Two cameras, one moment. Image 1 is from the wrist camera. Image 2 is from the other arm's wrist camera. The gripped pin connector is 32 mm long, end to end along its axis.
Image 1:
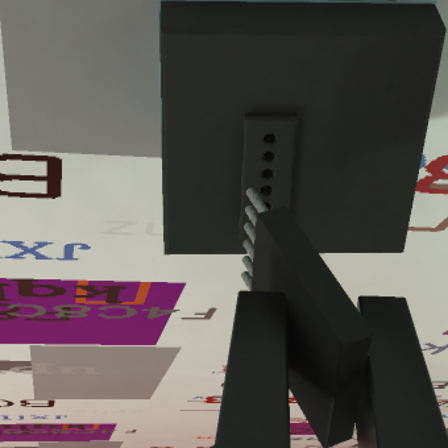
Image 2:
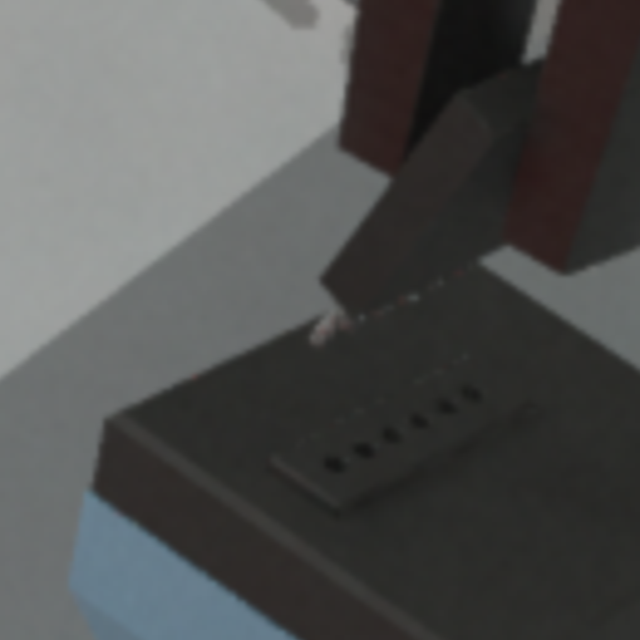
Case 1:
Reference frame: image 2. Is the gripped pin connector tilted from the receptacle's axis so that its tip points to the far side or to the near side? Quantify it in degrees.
13° to the far side
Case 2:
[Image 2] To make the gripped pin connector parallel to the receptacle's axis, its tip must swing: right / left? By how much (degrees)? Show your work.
Tip at (390, 303)
20 mm back along its center line: (499, 163)
If it were straight, that would be at (438, 102)
The difference has a component of 73.1 px right
At about 12.83 px/mm, that's 73.1 / 12.83 = 5.7 mm
Its tail end leans asin(5.7 / 20) = 17° that way, so its tip points left
Answer: 17° right
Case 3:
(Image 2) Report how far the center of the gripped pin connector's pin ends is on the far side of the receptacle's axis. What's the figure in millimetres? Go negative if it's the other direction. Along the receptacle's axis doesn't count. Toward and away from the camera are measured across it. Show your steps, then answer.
Image 2: tip at (390, 303), receptacle at (406, 427)
Image 1: tip at (247, 234), receptacle at (267, 182)
Let g be the gap along the axis, d the offset away from image 2's camera, and s the offset to the right in image 2
s ≈ -3.7 mm
In image 2 it looks 9.7 mm out along the axis: 0.81 g + 0.59 d = 9.7
In image 1 it looks 7.5 mm out along the axis: 0.64 g - 0.7 d - 0.33 s = 7.5
Solving: g = 11.1 mm, d = 1.2 mm
Answer: 1.2
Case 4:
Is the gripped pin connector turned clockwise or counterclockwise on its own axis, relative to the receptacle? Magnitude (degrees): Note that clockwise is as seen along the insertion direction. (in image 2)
0°
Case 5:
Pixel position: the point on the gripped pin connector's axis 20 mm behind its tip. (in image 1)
(306, 328)
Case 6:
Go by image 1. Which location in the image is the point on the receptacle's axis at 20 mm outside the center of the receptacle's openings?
(276, 269)
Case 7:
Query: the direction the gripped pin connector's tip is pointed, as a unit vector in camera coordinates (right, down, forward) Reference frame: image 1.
[-0.41, -0.58, 0.70]
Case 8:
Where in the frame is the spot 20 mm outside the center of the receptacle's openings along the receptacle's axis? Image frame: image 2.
(454, 235)
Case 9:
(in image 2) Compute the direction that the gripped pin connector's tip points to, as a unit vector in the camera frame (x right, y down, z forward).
[-0.57, 0.49, 0.66]
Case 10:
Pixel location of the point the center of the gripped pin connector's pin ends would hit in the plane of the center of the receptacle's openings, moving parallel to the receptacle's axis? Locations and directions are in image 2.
(365, 408)
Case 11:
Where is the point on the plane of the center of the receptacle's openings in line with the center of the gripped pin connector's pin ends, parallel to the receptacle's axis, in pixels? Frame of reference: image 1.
(243, 188)
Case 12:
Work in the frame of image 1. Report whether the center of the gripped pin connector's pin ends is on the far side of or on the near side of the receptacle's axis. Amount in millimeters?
0.6 mm to the far side
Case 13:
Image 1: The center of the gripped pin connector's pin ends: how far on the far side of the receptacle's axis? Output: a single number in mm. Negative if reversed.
0.6
